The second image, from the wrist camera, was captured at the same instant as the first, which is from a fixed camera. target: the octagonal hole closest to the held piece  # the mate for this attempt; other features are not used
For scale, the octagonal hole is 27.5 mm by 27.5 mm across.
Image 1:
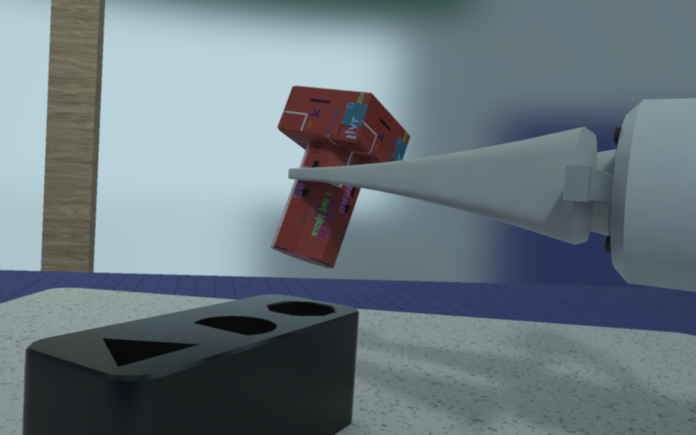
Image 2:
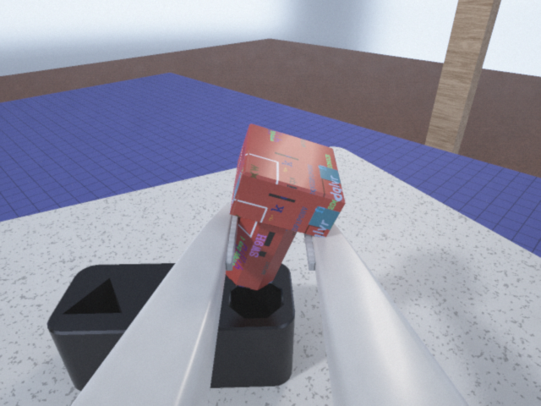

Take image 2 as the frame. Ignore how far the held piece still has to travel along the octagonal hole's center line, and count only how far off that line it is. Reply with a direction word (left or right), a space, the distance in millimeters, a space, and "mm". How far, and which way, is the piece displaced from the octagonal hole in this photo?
left 3.5 mm
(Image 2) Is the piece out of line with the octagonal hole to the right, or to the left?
left
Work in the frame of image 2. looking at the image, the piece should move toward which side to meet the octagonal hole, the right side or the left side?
the right side
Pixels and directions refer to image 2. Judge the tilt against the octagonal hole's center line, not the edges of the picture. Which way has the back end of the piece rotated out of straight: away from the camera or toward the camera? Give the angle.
Toward the camera, 8.1°
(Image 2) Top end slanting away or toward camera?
toward
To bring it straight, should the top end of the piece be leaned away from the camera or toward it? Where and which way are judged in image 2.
Lean it 8.1 degrees away from the camera.
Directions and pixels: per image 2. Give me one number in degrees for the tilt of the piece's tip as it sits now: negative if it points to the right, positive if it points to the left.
+17.5°
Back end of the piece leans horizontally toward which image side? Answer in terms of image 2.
Right
